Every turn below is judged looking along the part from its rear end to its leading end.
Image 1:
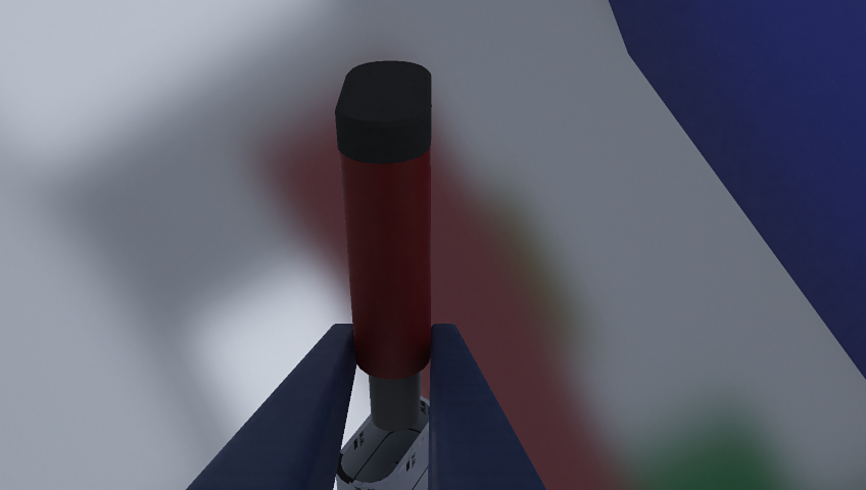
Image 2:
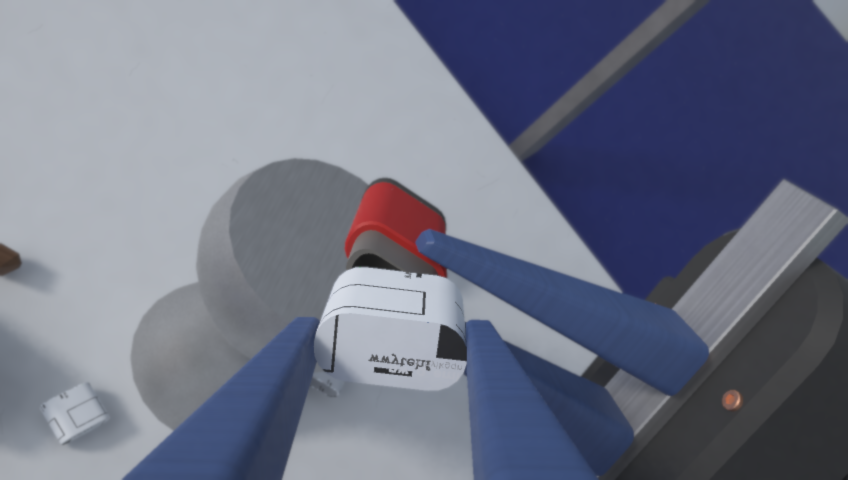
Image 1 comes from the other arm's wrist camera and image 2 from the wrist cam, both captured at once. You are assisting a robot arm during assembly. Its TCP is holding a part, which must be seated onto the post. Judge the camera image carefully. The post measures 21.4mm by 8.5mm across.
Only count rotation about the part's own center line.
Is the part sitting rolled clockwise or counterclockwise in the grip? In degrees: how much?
6.2° clockwise
